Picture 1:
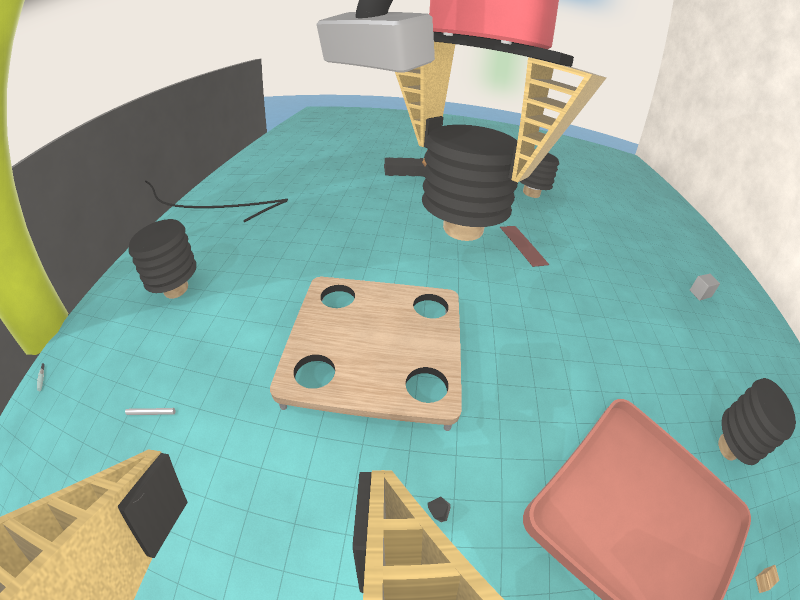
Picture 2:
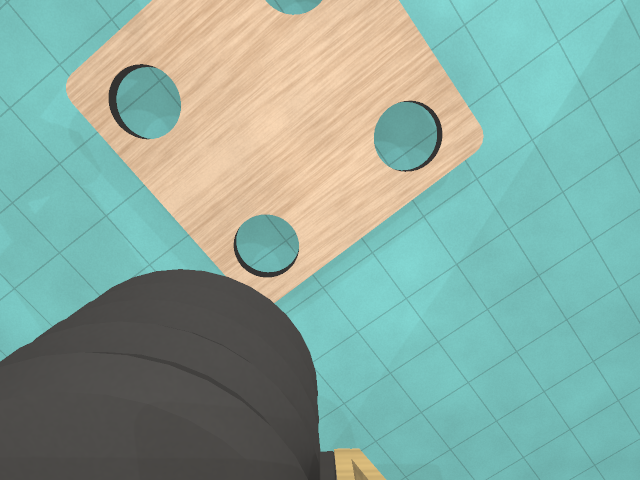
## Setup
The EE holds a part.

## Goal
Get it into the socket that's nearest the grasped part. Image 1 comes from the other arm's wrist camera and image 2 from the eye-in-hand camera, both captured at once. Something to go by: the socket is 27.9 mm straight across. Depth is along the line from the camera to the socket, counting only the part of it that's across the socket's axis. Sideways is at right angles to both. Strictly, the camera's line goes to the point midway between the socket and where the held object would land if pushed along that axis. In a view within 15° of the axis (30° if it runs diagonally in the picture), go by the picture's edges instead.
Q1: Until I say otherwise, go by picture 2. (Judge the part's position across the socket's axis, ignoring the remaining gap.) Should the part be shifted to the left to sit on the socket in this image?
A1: No
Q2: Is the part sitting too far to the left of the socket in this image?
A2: Yes
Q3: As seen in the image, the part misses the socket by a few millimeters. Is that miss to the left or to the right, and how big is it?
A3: To the left, 4.0 mm
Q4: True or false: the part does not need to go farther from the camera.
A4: True
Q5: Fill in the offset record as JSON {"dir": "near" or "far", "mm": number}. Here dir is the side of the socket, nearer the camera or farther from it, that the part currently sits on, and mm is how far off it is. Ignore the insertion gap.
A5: {"dir": "far", "mm": 13.9}
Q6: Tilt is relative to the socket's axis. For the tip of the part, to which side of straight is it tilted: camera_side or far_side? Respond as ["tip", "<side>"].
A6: ["tip", "far_side"]
